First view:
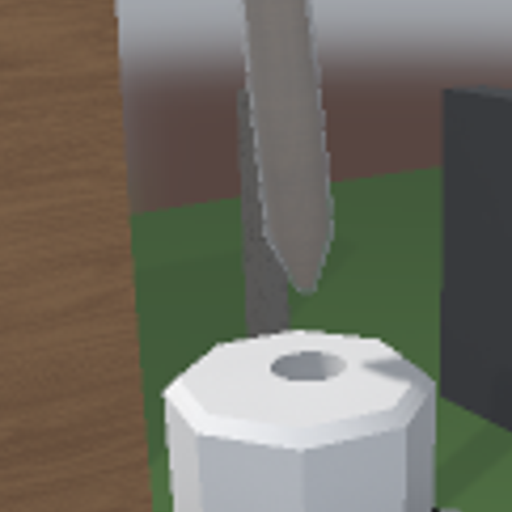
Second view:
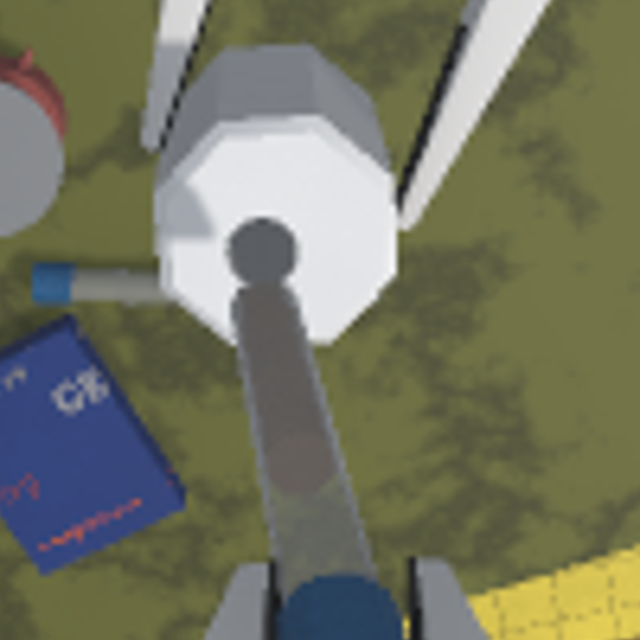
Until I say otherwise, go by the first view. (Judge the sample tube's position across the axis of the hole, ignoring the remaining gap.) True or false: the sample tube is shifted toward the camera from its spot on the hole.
False
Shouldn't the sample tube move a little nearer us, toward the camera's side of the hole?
Yes
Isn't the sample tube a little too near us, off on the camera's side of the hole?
No
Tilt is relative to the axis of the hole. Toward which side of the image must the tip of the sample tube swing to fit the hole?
Left
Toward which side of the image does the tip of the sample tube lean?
Right
